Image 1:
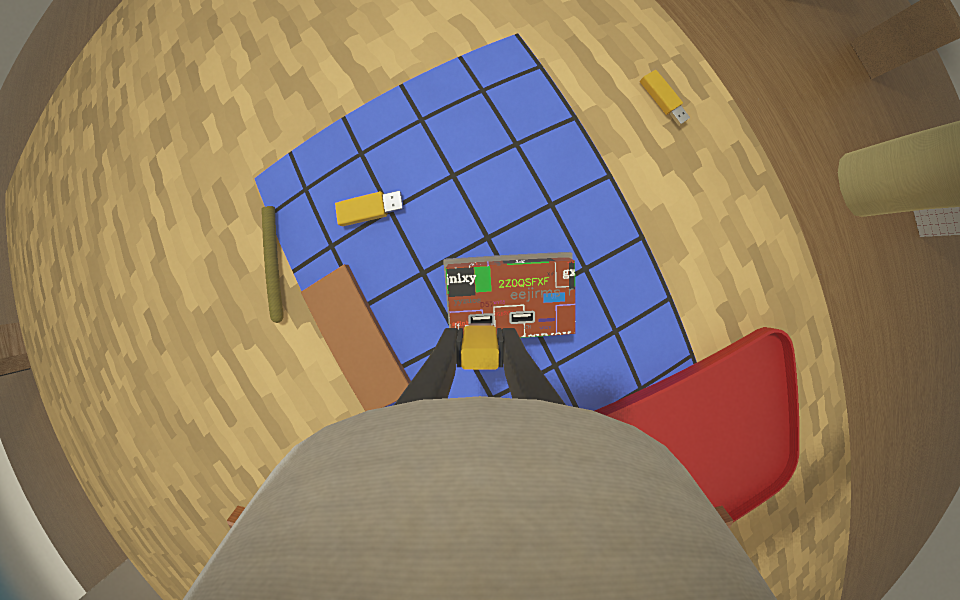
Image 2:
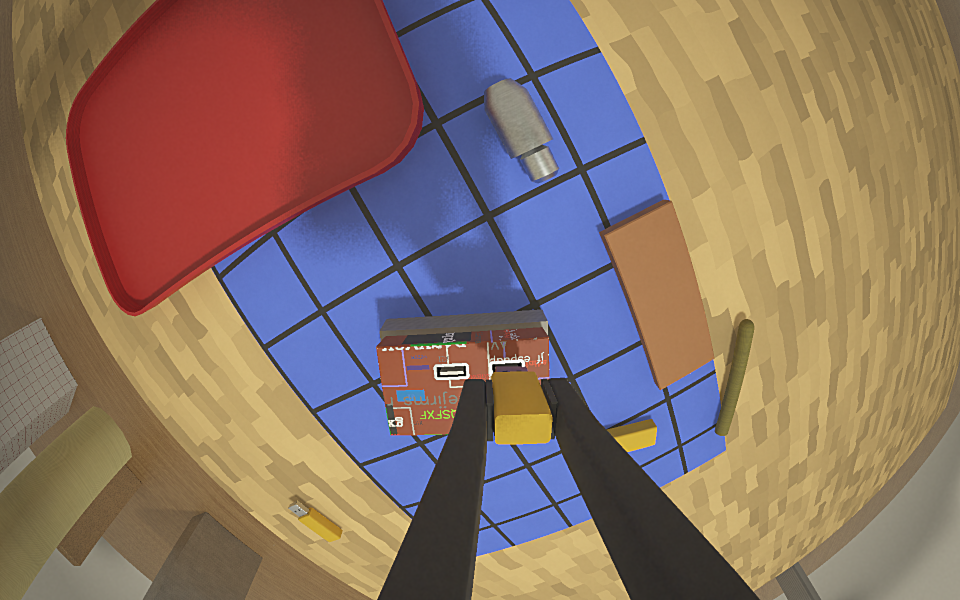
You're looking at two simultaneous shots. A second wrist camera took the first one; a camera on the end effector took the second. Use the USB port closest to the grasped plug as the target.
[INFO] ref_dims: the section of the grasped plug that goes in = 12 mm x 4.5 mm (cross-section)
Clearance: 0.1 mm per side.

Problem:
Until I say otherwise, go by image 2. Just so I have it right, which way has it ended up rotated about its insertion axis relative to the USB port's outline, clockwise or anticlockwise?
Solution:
Clockwise
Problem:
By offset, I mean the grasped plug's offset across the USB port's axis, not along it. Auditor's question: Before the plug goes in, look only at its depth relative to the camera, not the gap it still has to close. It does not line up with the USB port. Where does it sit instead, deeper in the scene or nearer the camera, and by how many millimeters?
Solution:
Nearer the camera, 1.6 mm
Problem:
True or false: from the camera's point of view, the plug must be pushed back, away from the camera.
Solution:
True
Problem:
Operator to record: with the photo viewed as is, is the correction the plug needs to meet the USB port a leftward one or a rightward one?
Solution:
Leftward
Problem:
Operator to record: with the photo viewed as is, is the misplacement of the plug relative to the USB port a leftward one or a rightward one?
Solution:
Rightward
